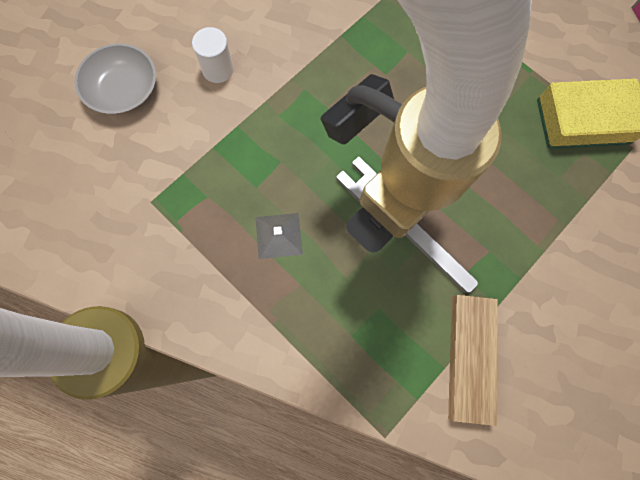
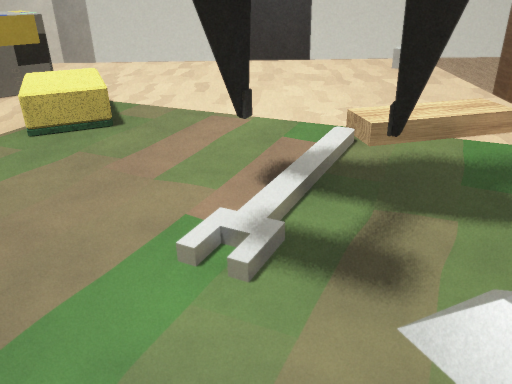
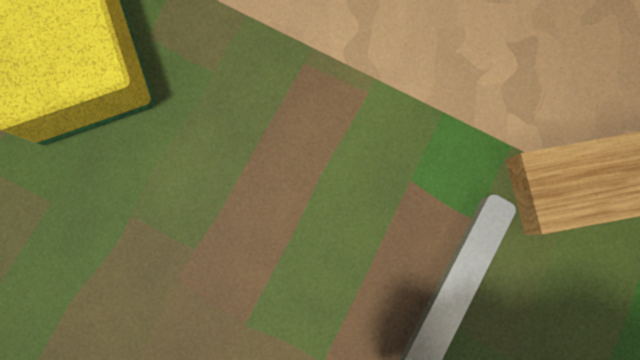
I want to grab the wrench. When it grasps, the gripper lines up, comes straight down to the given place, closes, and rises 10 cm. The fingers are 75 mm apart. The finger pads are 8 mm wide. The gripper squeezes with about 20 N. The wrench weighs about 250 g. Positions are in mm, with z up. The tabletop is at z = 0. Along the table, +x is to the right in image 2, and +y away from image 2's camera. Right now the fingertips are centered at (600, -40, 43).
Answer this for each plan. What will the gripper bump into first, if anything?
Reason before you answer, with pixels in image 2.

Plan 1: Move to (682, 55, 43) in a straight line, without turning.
Path of the gripper's tip: (314, 125) to (414, 84)
Height above the table: 43 mm to 43 mm
Nothing is in the way.
Answer: Nothing
